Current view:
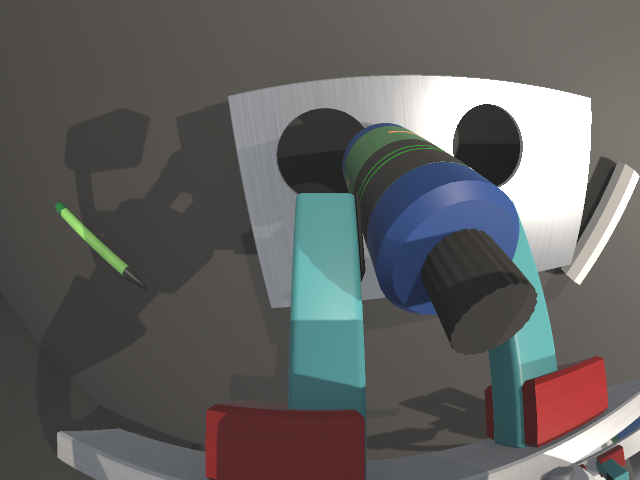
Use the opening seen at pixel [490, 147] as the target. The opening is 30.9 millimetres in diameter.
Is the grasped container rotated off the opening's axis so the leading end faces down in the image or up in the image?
up
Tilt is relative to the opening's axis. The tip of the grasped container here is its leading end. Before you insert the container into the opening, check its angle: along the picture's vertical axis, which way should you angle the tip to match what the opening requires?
Down
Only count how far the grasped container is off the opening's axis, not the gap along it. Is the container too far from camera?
No
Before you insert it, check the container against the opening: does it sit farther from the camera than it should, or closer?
Closer
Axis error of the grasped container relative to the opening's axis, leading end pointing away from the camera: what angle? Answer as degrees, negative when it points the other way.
-4.5
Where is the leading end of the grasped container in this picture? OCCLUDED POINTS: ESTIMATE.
[383, 162]
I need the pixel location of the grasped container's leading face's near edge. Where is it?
[349, 155]
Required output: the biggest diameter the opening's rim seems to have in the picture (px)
86 px
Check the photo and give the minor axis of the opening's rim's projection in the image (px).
70 px
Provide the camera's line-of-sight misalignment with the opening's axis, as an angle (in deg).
33.1°
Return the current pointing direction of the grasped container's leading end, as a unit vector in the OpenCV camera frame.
[-0.04, -0.53, 0.85]
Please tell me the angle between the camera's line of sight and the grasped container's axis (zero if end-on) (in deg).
21.8°
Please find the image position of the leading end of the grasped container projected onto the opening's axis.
[496, 149]
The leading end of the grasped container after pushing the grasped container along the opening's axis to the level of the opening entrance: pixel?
[380, 161]
